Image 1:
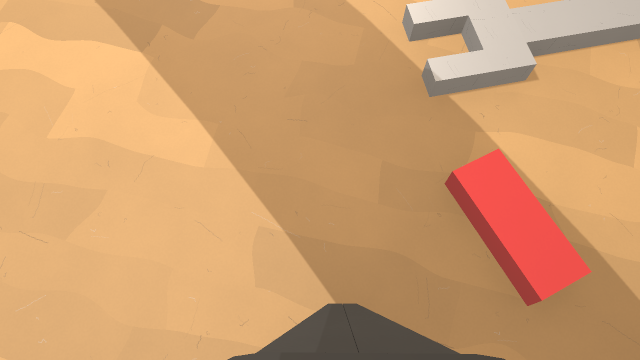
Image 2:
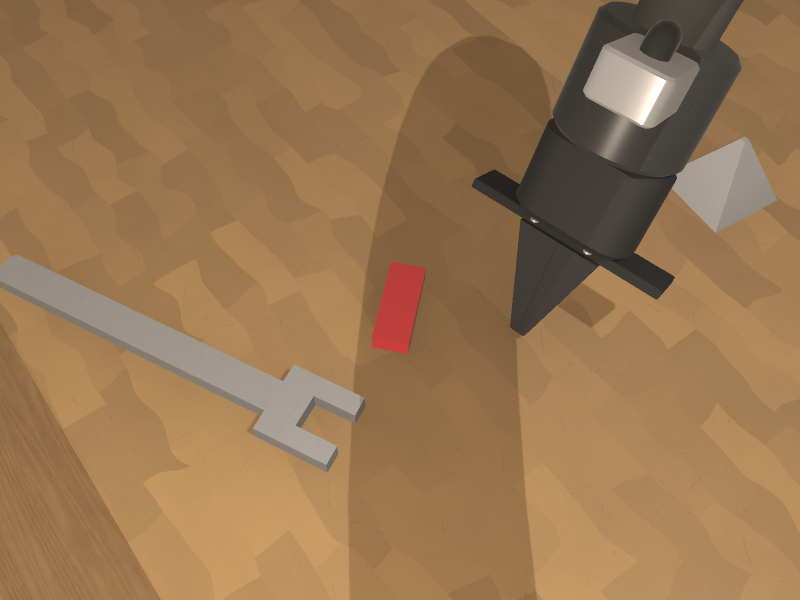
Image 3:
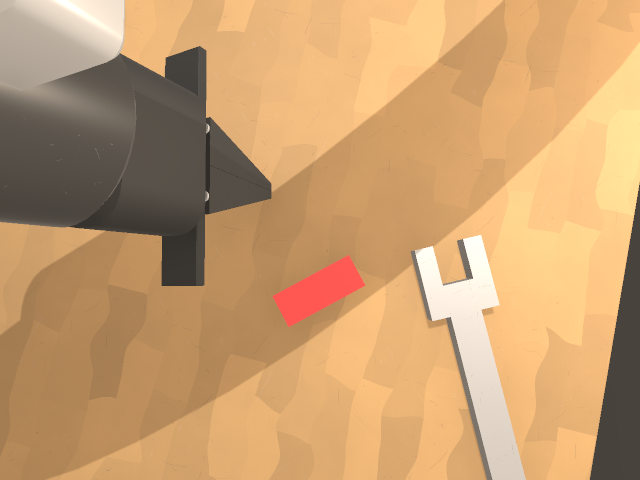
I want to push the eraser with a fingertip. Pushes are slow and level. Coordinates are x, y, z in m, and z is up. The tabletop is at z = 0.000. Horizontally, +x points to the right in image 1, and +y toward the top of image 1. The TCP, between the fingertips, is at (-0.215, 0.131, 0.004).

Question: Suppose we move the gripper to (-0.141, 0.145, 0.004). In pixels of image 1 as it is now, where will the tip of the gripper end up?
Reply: (539, 280)

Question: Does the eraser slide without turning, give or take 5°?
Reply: No.
